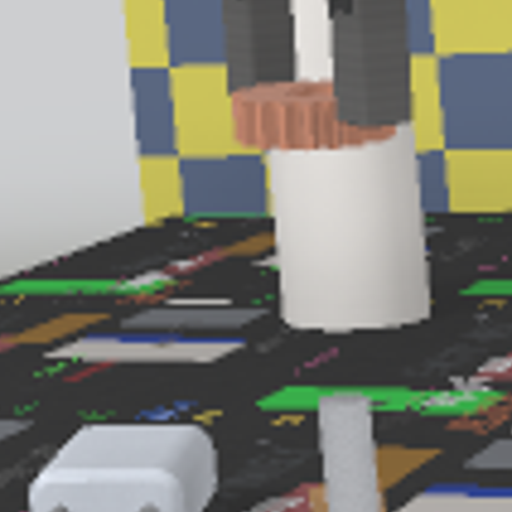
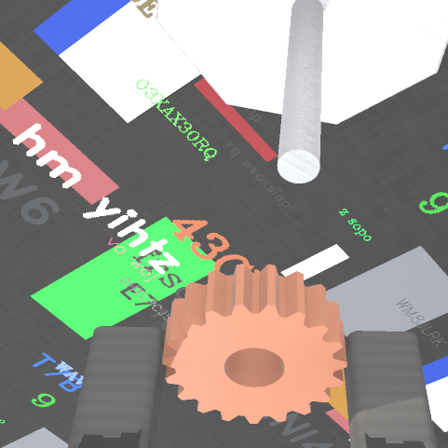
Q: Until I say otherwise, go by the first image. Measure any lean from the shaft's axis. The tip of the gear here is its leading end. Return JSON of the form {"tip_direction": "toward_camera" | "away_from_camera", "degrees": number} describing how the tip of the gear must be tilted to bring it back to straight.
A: {"tip_direction": "toward_camera", "degrees": 3}
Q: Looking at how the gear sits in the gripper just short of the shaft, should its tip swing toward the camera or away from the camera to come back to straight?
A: Its tip should swing 3° toward the camera.
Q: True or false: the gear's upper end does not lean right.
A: false
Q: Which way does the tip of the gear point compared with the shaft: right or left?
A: Left
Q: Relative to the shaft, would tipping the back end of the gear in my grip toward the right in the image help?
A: No
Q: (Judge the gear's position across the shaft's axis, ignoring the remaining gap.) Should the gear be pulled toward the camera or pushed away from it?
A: pulled
